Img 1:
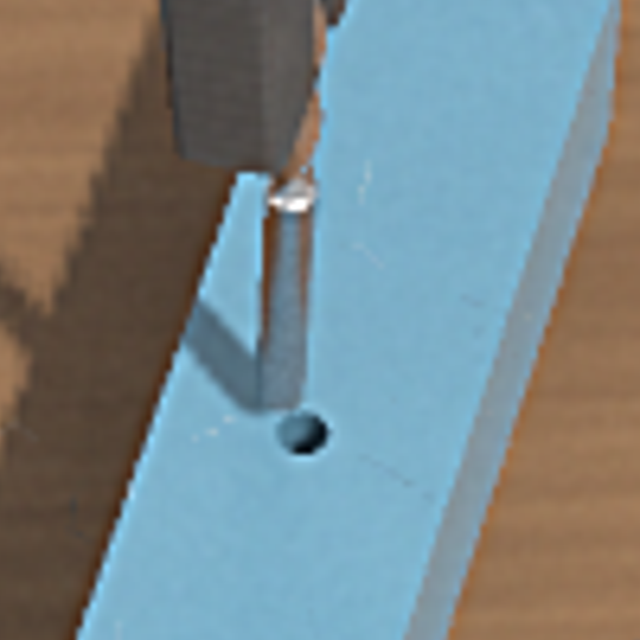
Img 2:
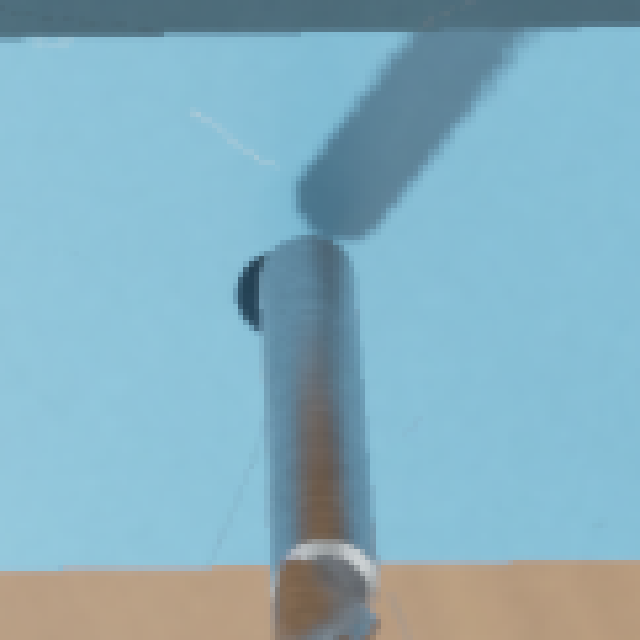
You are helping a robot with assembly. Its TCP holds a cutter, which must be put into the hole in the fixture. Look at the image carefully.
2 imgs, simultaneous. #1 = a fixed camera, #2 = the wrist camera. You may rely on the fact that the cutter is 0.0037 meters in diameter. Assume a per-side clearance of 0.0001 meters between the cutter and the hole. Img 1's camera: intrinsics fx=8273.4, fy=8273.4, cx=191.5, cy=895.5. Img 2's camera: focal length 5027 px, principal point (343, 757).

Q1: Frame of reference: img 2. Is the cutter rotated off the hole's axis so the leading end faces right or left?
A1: Left
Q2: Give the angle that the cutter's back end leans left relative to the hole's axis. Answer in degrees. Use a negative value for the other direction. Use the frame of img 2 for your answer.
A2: -2
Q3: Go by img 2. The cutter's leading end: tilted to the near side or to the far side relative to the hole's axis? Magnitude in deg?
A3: 0 deg
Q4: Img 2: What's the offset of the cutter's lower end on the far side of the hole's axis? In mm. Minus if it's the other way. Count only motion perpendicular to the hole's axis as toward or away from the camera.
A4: -2
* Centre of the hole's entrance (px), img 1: (302, 433)
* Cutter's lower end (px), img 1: (279, 395)
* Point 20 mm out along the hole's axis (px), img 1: (309, 277)
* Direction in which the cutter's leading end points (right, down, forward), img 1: [-0.03, 0.53, 0.85]
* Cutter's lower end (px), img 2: (307, 275)
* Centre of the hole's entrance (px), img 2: (285, 294)
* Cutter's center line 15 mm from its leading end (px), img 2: (317, 453)
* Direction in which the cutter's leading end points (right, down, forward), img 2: [-0.03, -0.50, 0.86]
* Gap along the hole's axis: 3 mm
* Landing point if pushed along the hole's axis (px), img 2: (308, 245)
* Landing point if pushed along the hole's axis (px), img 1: (278, 416)
